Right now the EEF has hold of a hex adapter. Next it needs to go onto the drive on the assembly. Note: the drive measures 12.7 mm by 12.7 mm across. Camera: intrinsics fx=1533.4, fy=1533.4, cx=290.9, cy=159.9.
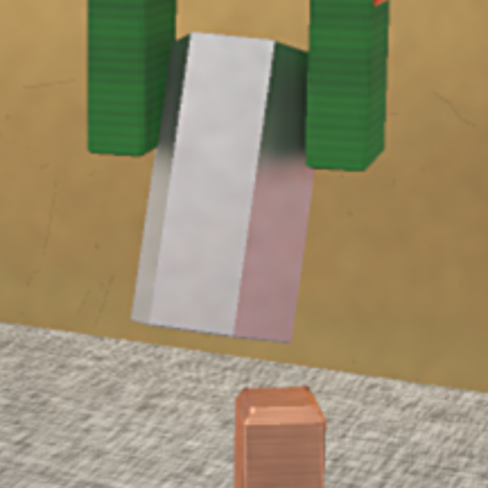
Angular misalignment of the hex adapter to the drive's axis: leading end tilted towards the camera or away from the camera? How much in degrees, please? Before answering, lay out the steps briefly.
If it were straight, the hex adapter would be seen about 72° from end-on
It's seen about 88° from end-on
Its top leans 88 - 72 = 16° away from the camera, so its leading end points towards the camera
=> 16 deg towards

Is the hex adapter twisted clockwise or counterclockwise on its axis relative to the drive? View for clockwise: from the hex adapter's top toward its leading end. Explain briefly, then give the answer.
Across its leading end, its midline runs from [135, 321] to [285, 343]
Matched to the drive, that would run from [132, 321] to [286, 342]
So it's rolled about 22° clockwise
=> clockwise

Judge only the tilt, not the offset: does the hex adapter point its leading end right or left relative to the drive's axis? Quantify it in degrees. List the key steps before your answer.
Leading end at [210, 332]
30 mm back along its center line: [235, 154]
If it were straight, that would be at [212, 155]
The difference has a component of 22.1 px right
At about 6.06 px/mm, that's 22.1 / 6.06 = 3.6 mm
Its top leans asin(3.6 / 30) = 7° that way, so its leading end points left
=> 7 deg left

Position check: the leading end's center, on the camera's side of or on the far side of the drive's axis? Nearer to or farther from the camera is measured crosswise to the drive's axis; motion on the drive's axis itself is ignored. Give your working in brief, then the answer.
Leading end at [210, 332], drive at [280, 396]
Gap along the axis ≈ 4.0 mm
Pushed straight on, it lands at [209, 355]
Its miss has a component of 40.7 px away from the camera
Scale that way ≈ 2.07 px/mm
Offset = 40.7 / 2.07 = 19.7 mm
=> far side
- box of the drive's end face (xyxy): [242, 384, 319, 409]
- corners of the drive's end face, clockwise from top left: [242, 386], [308, 384], [319, 407], [250, 409]
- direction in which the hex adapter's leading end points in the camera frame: [-0.14, 0.99, -0.09]
